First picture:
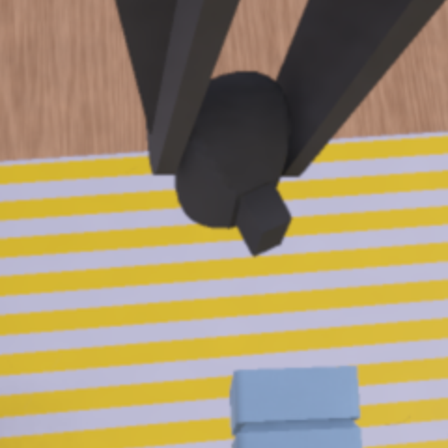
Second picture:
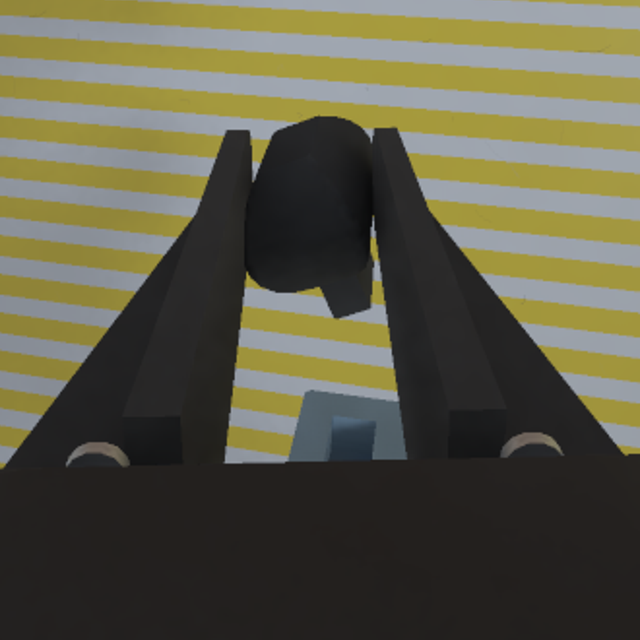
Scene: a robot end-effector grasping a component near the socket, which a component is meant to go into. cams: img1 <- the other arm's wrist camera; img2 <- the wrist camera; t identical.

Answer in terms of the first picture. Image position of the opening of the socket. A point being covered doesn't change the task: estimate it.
[288, 380]
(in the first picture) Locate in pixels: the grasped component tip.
[272, 239]
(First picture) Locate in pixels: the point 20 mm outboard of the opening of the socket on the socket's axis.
[283, 281]
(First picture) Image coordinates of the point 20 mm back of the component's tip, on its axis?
[227, 155]
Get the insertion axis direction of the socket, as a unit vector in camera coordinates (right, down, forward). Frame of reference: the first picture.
[0.06, 0.99, -0.11]
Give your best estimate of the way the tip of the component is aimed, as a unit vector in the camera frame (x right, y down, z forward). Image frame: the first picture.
[0.47, 0.88, -0.03]
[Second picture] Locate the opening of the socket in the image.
[349, 452]
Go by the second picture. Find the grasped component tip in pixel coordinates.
[356, 290]
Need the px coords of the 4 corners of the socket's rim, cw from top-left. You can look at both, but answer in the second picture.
[332, 415], [376, 421], [367, 493], [318, 485]
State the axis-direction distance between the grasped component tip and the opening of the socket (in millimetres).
31 mm
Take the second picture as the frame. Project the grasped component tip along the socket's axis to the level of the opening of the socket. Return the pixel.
[347, 426]
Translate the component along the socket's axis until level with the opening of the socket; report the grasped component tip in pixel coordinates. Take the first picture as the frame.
[279, 385]
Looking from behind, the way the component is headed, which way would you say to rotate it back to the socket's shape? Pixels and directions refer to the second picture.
Clockwise.
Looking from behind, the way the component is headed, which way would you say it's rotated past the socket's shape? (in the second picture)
Counterclockwise.
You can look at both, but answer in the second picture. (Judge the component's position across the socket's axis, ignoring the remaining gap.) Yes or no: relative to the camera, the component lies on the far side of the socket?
Yes
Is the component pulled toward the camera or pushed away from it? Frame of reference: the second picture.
pushed
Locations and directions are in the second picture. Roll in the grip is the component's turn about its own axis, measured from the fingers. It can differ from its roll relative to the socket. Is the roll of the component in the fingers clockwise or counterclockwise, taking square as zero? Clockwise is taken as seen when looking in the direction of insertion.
Clockwise
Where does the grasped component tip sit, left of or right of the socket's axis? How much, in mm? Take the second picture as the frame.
Left, 1 mm
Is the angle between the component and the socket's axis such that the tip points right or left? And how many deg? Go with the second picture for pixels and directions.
Right, 25°
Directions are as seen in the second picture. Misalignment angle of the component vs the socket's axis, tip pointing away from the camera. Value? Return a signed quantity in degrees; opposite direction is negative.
-1
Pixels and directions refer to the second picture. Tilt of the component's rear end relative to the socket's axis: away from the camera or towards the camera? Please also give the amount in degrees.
Away, 1°
